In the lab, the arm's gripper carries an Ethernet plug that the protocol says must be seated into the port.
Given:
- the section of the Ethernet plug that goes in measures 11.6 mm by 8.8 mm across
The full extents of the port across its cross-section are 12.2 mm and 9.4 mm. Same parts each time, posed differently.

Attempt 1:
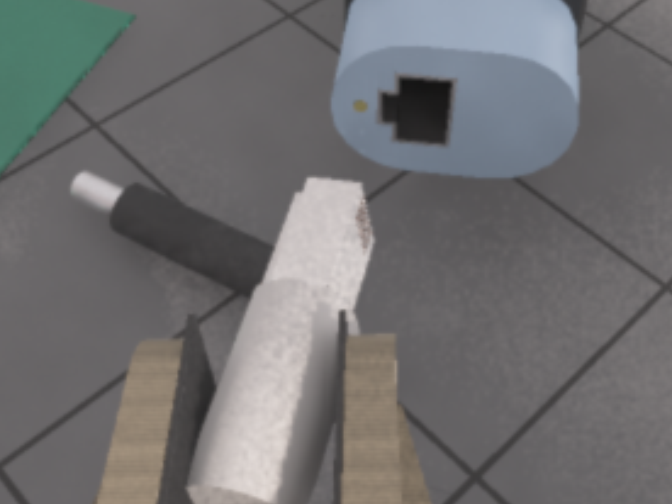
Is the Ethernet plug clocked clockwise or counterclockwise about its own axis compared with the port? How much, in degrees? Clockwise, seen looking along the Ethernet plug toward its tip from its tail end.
8.6° counterclockwise

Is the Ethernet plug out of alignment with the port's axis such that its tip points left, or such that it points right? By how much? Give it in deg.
7.1° right
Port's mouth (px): (423, 111)

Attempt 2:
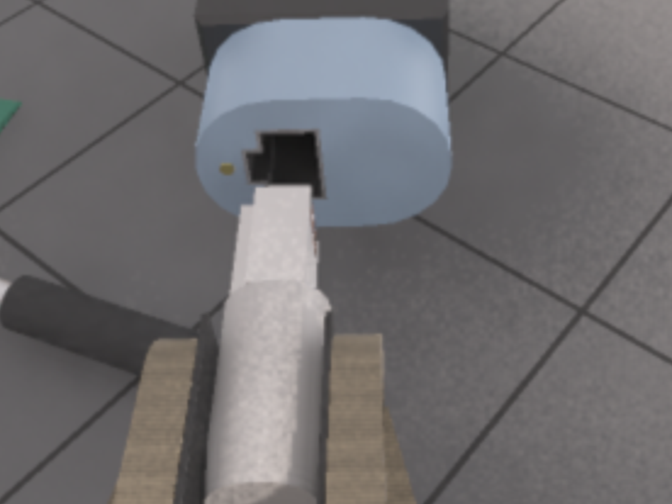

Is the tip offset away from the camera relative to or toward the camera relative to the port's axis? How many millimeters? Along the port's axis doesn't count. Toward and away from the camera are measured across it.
0.0 mm

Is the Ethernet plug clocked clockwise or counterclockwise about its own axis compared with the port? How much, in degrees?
0.0°

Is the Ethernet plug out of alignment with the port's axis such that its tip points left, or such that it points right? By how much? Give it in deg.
0.0°
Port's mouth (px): (292, 166)

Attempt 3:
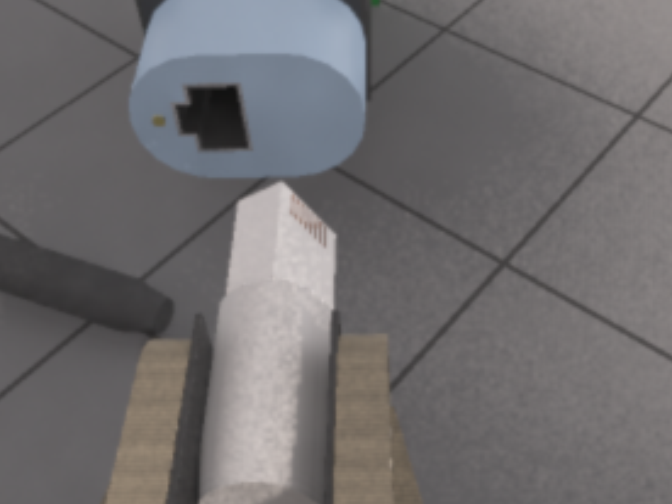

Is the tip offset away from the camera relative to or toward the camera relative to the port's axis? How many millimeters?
5.4 mm toward

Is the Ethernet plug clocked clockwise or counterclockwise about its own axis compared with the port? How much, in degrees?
30.0° counterclockwise

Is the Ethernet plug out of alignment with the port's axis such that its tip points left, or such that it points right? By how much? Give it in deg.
0.0°
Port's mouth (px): (218, 118)

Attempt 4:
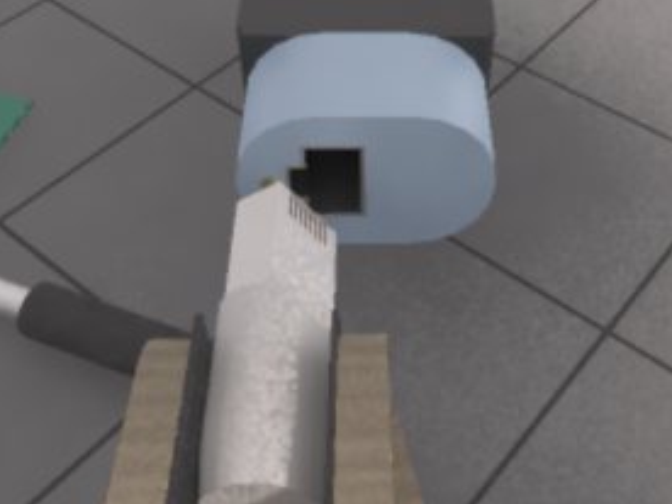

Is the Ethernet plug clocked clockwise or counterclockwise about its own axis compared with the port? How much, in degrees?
34.1° counterclockwise

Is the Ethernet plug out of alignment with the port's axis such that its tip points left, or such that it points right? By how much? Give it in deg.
0.0°
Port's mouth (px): (333, 182)
